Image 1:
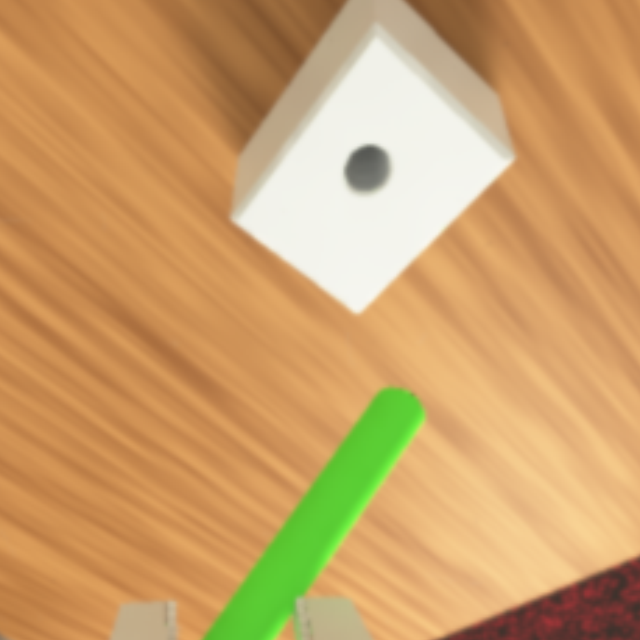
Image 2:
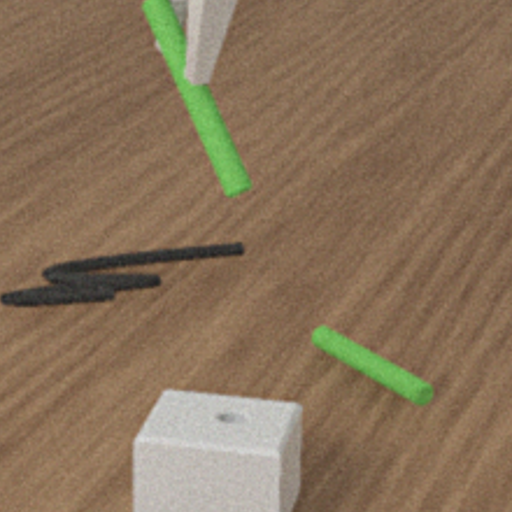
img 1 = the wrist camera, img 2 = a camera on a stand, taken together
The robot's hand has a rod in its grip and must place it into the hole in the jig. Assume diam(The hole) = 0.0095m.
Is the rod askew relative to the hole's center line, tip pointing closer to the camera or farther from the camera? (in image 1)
closer
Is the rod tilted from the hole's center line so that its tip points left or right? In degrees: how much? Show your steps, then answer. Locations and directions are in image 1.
Tip at [402, 403]
30 mm back along its center line: [299, 551]
If it were straight, that would be at [414, 550]
The difference has a component of 116.8 px left
At about 7.32 px/mm, that's 116.8 / 7.32 = 16.0 mm
Its tail end leans asin(16.0 / 30) = 32° that way, so its tip points right
Answer: right, 32°
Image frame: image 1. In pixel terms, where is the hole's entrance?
[367, 170]
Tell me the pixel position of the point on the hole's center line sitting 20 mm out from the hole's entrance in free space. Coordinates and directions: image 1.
[369, 219]
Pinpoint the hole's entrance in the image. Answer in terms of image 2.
[232, 416]
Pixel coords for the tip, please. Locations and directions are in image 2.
[240, 193]
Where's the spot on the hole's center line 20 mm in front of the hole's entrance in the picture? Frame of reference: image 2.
[233, 356]
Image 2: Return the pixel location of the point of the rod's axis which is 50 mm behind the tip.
[173, 42]
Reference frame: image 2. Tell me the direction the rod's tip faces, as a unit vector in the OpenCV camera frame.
[0.40, 0.91, -0.13]
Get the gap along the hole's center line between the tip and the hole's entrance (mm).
73.9 mm
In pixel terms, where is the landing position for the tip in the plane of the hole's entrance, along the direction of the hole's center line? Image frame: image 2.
[236, 421]
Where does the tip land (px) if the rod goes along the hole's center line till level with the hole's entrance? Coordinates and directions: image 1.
[384, 172]
